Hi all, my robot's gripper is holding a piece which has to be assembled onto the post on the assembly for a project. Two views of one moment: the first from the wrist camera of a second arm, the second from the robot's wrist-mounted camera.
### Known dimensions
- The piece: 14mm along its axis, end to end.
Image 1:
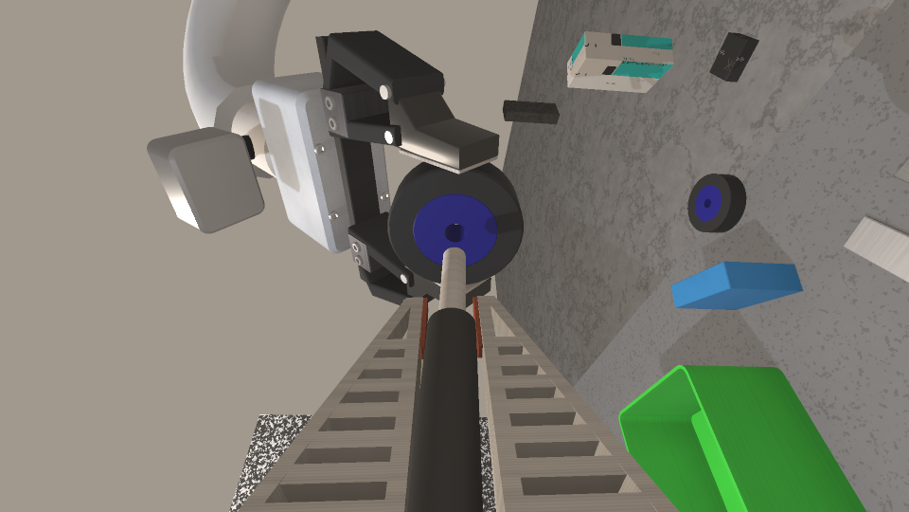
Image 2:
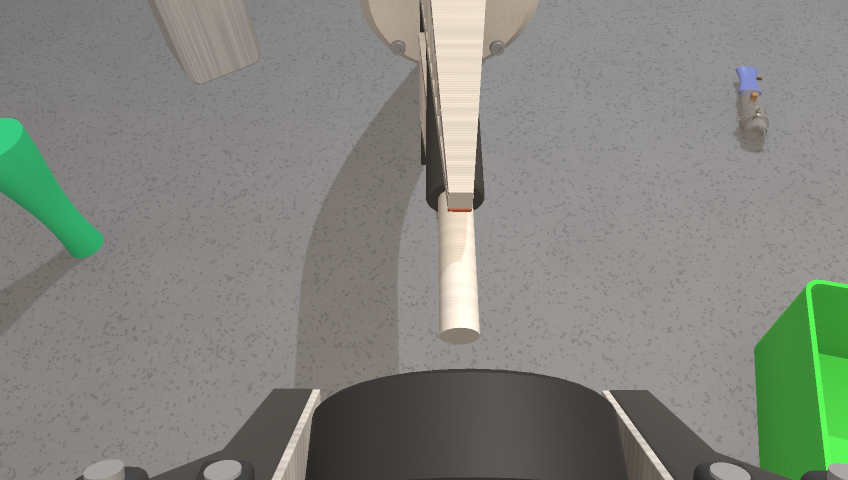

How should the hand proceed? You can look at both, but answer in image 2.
It's lined up and straight, so slide it straight on.
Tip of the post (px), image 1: [454, 256]
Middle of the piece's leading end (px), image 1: [455, 233]
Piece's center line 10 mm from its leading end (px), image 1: [455, 220]
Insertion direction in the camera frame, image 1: [-0.02, 0.56, -0.83]
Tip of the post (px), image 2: [459, 336]
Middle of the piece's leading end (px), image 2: [462, 421]
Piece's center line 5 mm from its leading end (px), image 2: [463, 451]
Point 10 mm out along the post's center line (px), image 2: [461, 388]
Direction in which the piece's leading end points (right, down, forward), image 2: [0.01, -0.83, 0.55]
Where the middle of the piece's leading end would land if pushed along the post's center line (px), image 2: [459, 336]
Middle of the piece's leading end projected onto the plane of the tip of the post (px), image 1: [454, 256]
